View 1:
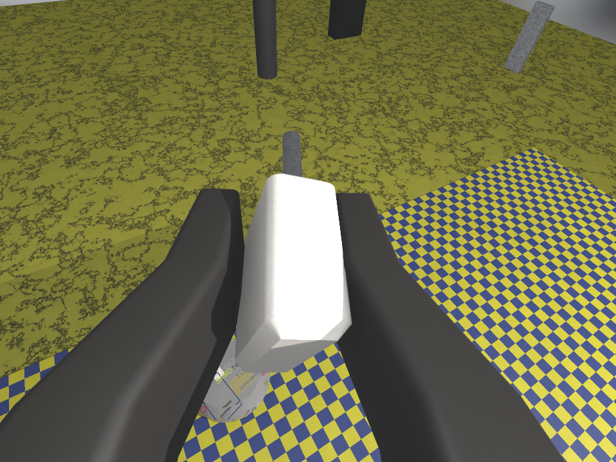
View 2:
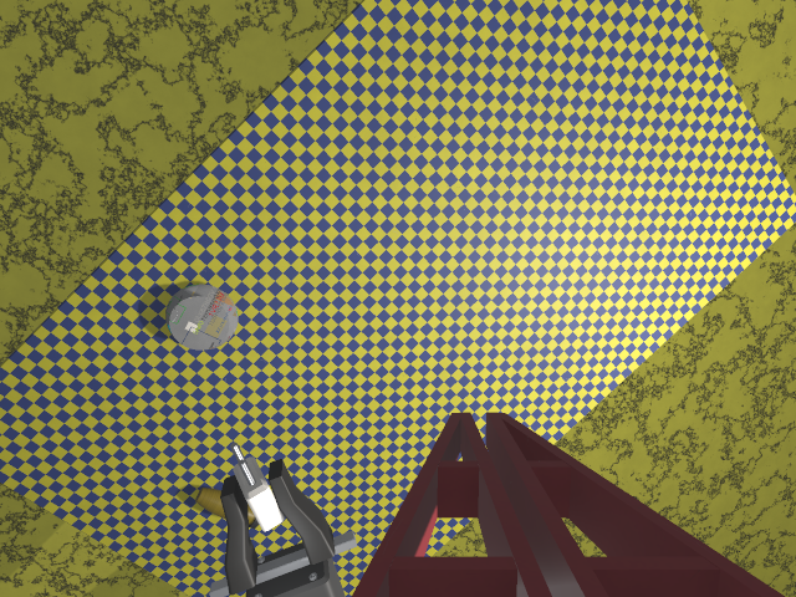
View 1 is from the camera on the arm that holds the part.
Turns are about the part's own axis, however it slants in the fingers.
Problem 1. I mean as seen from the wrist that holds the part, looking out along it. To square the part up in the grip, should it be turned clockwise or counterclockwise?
counterclockwise
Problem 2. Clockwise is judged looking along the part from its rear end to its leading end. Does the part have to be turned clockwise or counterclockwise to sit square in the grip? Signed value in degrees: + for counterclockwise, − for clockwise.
15
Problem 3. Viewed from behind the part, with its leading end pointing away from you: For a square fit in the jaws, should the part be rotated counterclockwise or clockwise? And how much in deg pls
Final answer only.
counterclockwise, 15°
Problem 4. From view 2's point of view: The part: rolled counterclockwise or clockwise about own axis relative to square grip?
counterclockwise
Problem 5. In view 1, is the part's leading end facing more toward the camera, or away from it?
away
